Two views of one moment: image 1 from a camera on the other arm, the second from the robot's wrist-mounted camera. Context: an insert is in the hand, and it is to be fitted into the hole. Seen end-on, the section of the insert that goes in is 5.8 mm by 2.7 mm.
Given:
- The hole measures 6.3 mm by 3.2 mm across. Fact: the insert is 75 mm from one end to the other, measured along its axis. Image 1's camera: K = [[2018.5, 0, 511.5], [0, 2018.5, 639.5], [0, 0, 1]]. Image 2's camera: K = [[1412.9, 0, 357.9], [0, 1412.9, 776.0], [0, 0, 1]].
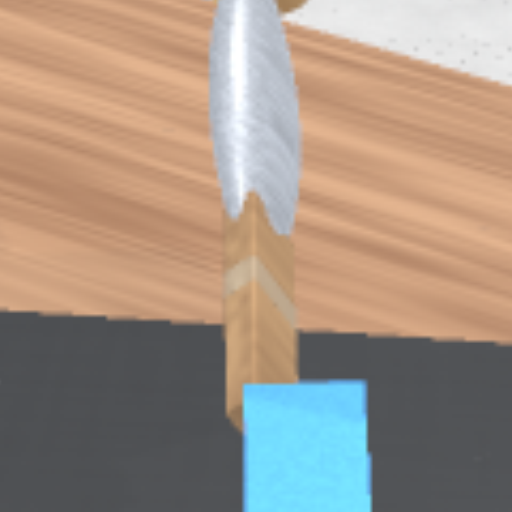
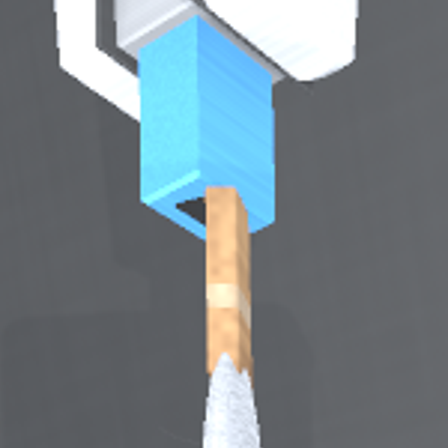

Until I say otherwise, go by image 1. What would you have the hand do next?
Twist the insert 26° anticlockwise, as seen from its tail end. Shift the insert 3 mm to the right. Then slide it straight in.
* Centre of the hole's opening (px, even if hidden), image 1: (305, 433)
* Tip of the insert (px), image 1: (260, 427)
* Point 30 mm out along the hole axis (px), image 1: (295, 105)
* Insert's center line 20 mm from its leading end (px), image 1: (256, 198)
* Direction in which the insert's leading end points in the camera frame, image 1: [0.08, 0.83, -0.55]
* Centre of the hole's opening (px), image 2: (209, 214)
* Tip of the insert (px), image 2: (228, 202)
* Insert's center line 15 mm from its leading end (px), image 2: (231, 357)
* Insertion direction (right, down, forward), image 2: [-0.03, -0.98, 0.18]
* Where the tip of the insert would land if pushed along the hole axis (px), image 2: (228, 200)
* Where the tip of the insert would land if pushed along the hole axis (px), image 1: (260, 429)
